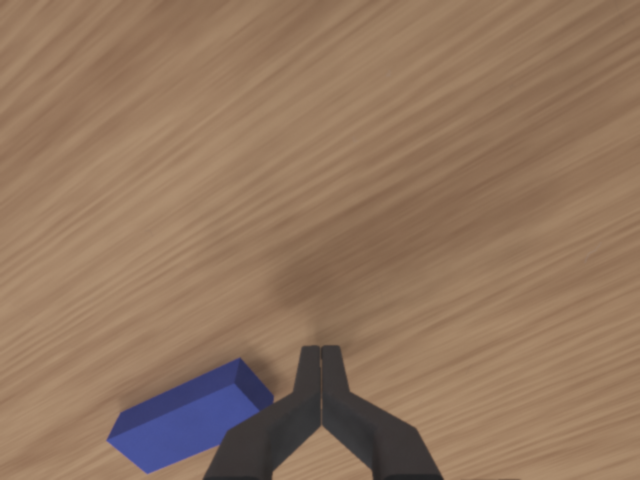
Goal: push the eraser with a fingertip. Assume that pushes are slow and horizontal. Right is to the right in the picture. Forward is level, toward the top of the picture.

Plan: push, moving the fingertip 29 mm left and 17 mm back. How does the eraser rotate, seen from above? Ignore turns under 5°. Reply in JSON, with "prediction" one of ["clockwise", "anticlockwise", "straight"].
{"prediction": "straight"}
